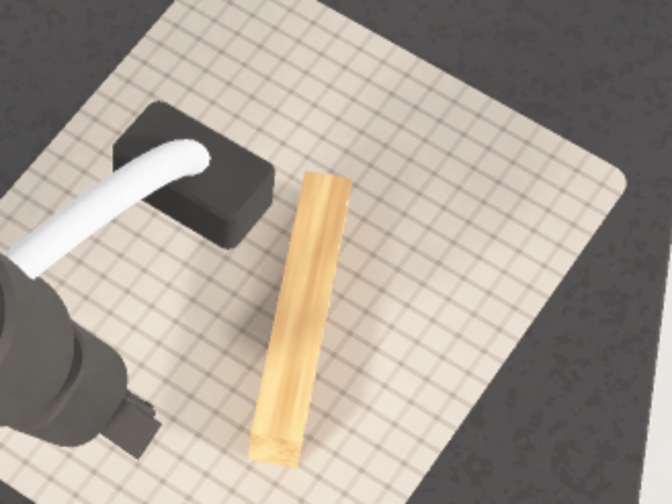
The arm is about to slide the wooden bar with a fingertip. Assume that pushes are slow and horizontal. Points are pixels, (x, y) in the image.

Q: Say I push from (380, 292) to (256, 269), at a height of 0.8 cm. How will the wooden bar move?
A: It slides, and turns counterclockwise by about 40° (seen from above).
